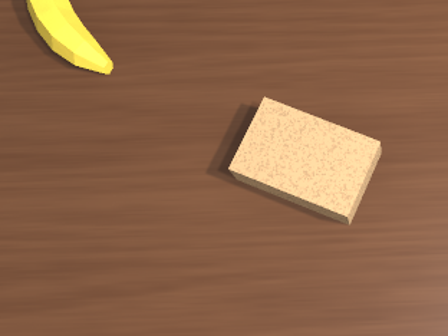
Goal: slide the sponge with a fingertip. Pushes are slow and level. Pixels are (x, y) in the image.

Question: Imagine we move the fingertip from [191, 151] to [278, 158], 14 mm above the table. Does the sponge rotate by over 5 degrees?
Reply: No.
